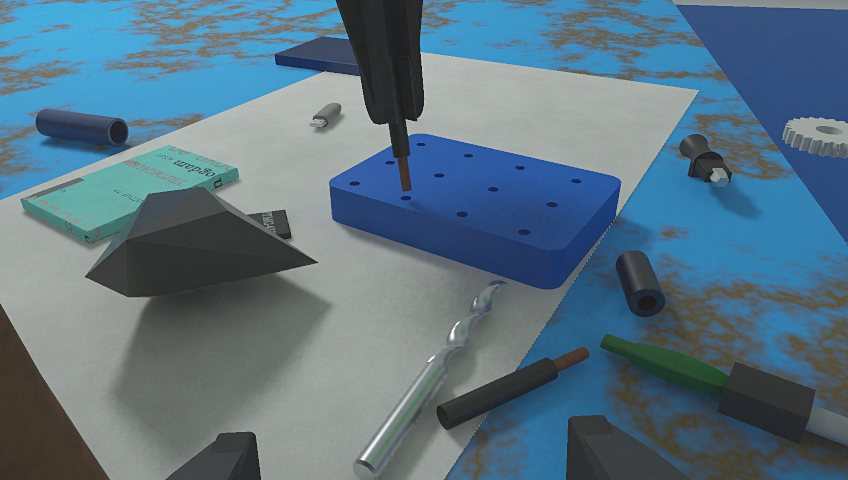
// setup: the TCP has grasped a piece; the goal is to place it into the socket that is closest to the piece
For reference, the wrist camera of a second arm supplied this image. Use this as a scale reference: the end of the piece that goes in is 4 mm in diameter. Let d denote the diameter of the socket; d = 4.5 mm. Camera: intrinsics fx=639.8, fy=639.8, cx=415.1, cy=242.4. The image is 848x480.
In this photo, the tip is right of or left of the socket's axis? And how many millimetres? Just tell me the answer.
Right, 0.6 mm

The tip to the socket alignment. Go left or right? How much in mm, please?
Left, 0.6 mm

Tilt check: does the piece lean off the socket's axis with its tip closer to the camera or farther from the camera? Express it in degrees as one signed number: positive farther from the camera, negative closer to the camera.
-12

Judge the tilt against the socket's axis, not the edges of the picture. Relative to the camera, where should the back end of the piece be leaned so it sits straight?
Toward the camera

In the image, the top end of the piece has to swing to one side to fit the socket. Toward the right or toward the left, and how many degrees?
Toward the right, 7°

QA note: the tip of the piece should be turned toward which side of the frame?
Left
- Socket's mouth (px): (405, 198)
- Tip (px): (407, 190)
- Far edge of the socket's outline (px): (405, 195)
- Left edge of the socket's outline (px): (400, 198)
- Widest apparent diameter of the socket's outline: 11 px
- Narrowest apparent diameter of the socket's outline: 5 px
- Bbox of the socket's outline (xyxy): [400, 195, 411, 200]
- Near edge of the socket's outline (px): (405, 200)
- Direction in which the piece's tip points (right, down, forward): [0.14, 0.94, 0.31]
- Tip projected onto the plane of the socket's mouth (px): (407, 199)
